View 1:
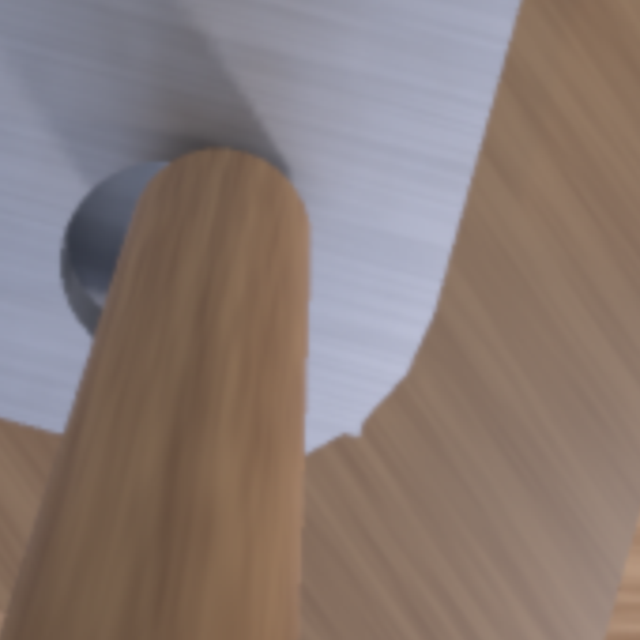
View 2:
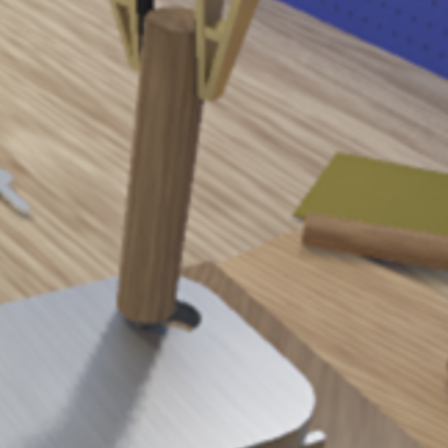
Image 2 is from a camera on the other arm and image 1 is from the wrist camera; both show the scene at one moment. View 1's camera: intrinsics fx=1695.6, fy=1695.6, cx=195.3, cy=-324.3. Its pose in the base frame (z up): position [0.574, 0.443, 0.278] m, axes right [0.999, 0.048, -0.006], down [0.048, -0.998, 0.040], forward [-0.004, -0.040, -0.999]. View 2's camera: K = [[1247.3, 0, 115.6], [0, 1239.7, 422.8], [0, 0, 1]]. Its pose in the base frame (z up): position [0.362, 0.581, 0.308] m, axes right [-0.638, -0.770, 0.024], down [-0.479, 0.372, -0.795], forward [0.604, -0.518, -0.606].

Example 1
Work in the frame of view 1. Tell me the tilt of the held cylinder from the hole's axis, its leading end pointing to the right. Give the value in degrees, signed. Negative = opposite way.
+4
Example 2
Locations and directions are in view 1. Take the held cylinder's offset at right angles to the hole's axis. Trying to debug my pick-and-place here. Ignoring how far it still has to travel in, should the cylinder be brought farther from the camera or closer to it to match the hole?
Farther
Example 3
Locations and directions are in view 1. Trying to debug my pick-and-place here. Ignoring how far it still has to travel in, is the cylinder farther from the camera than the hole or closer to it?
Closer
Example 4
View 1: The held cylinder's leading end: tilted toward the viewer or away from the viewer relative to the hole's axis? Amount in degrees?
Toward, 1°
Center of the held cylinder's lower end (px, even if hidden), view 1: (221, 233)
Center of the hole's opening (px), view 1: (163, 263)
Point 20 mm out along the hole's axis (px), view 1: (157, 360)
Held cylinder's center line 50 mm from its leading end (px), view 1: (167, 543)
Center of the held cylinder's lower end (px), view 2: (145, 308)
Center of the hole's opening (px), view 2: (167, 316)
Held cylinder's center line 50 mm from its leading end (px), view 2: (165, 143)
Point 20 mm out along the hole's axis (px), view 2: (170, 252)
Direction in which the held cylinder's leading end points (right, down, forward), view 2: [-0.08, 0.76, 0.64]
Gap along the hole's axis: 2 mm
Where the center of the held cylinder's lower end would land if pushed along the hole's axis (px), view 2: (145, 313)
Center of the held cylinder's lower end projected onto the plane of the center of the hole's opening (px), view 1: (221, 227)
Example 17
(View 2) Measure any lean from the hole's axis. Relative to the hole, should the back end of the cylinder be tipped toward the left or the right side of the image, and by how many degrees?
Toward the left side, 4 degrees
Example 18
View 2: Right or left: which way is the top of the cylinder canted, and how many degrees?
Right, 4 degrees
